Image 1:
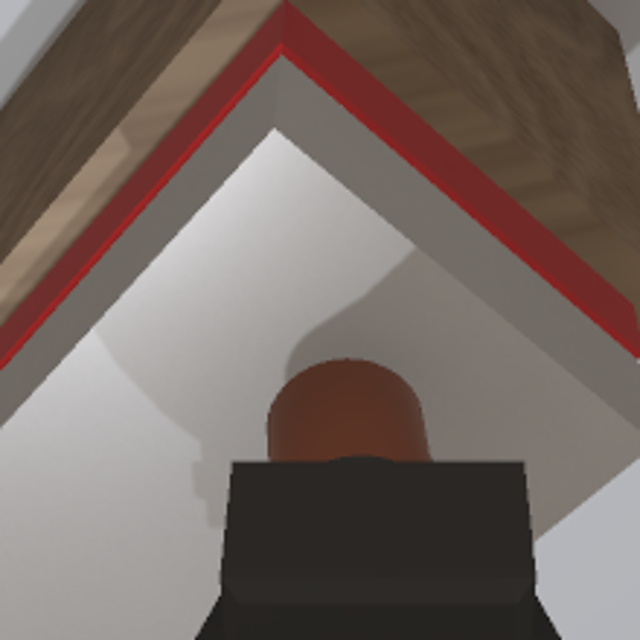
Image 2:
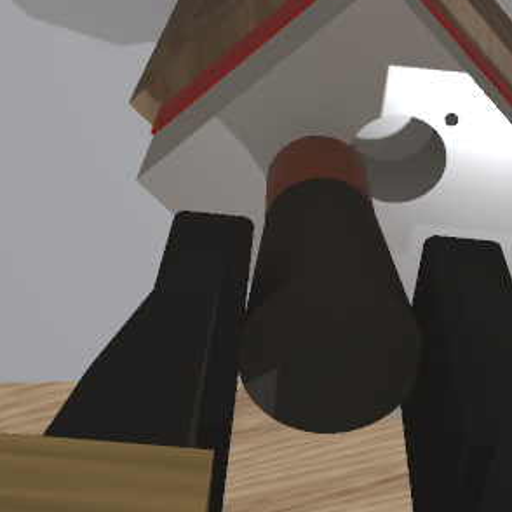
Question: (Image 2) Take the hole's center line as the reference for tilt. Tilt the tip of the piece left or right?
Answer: Right
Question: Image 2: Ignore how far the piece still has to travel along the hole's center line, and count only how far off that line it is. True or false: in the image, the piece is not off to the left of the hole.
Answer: False
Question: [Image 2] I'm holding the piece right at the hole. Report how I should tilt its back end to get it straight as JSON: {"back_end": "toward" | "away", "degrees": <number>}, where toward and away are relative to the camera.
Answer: {"back_end": "away", "degrees": 4}
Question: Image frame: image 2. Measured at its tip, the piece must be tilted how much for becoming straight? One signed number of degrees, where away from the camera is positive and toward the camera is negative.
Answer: -4°
